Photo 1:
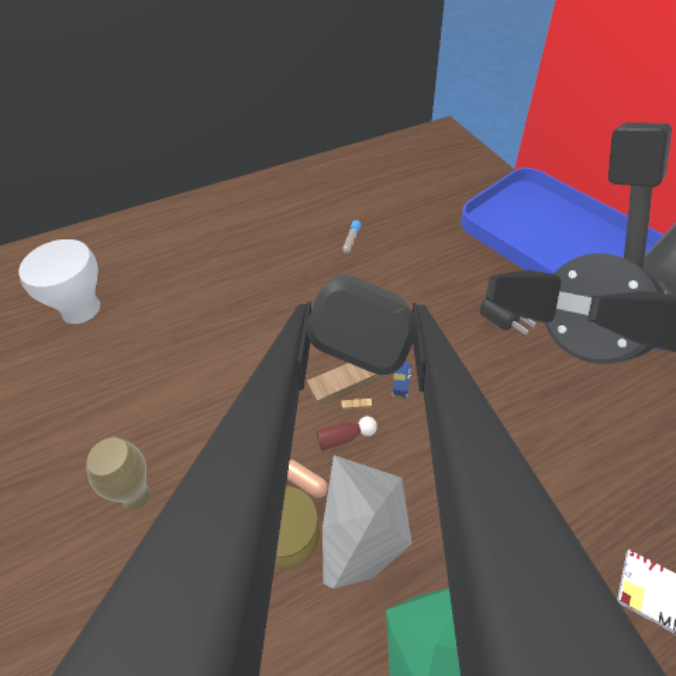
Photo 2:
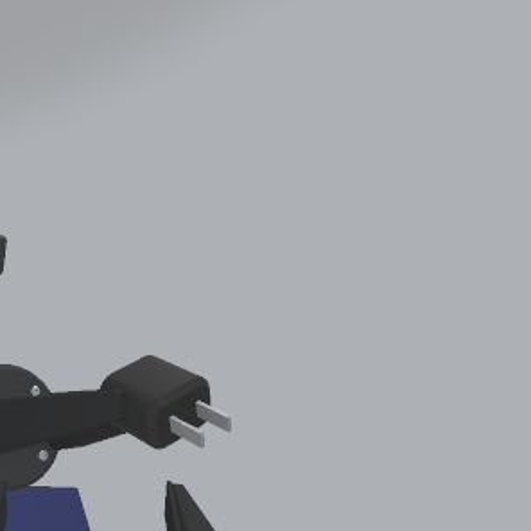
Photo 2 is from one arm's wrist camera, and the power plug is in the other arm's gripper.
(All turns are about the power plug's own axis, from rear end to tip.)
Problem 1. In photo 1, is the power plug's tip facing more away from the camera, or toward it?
Away
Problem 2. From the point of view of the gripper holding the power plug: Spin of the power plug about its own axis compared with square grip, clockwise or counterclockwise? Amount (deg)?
22.3° clockwise
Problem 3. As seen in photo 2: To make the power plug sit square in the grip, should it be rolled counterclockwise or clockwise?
Clockwise
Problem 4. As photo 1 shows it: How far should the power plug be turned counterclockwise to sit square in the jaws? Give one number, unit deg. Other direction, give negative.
22.3
